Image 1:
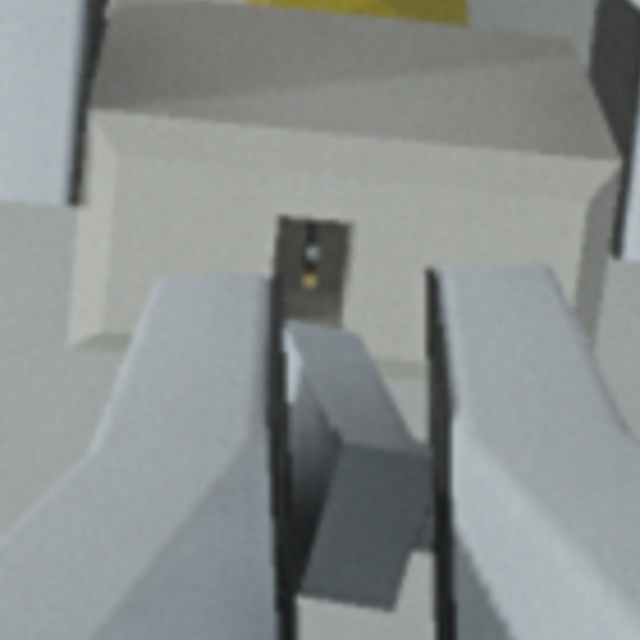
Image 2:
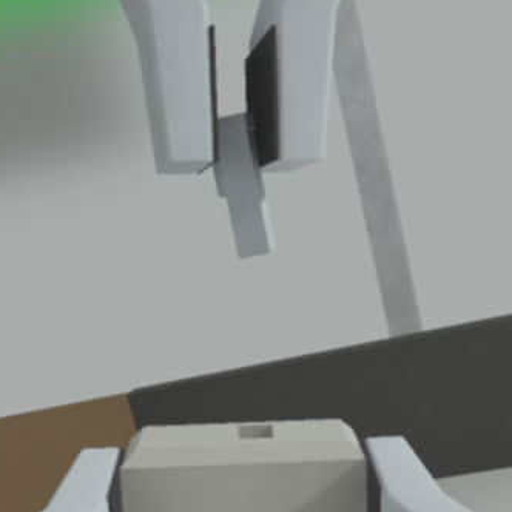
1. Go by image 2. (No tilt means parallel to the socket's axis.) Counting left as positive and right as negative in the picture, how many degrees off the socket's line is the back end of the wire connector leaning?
9°
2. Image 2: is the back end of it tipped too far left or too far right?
left
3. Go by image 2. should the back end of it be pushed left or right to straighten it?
right
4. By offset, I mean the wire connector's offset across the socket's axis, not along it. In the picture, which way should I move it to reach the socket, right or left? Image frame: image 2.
left
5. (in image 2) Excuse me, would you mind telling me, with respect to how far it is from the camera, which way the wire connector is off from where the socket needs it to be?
Too near the camera
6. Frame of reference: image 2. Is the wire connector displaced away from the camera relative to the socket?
No
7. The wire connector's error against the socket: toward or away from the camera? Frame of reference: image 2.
Toward
